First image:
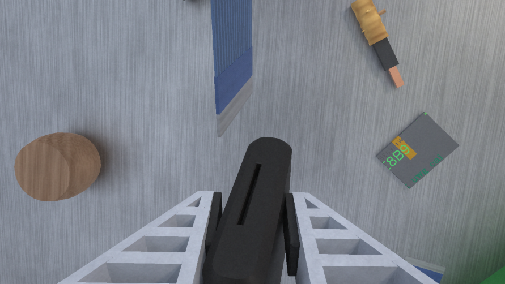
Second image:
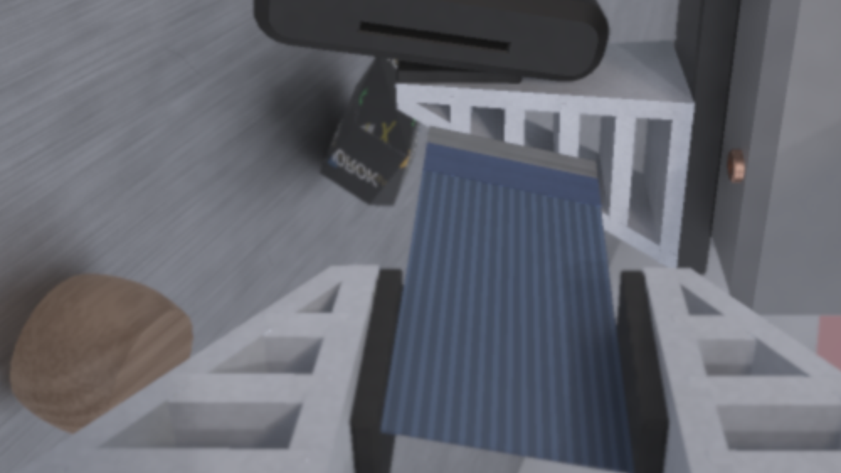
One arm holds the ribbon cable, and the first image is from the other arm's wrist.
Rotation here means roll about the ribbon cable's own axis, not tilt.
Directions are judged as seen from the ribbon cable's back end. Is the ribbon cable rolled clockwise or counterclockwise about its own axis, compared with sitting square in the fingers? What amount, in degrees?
13° clockwise
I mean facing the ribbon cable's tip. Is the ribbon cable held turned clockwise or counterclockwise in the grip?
Counterclockwise
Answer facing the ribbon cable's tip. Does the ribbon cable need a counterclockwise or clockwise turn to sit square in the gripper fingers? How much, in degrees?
13° clockwise
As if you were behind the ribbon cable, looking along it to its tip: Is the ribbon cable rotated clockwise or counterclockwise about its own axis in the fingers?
Clockwise
